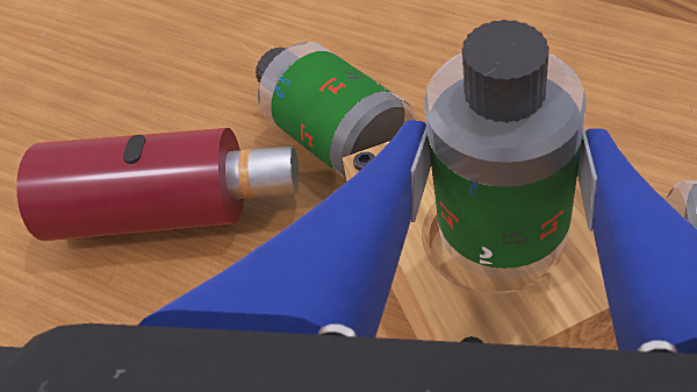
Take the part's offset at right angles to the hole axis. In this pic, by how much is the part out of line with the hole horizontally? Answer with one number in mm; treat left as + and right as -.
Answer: -2.7 mm
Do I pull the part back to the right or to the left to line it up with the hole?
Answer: left
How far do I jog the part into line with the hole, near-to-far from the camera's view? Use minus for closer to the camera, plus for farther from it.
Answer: +10.8 mm
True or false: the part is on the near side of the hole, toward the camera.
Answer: True
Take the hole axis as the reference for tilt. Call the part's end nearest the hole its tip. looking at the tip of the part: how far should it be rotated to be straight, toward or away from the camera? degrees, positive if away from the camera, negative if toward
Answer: -5°
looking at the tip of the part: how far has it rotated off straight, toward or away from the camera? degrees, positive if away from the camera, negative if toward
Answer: +5°
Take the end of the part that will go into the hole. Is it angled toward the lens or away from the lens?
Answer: Away from the lens
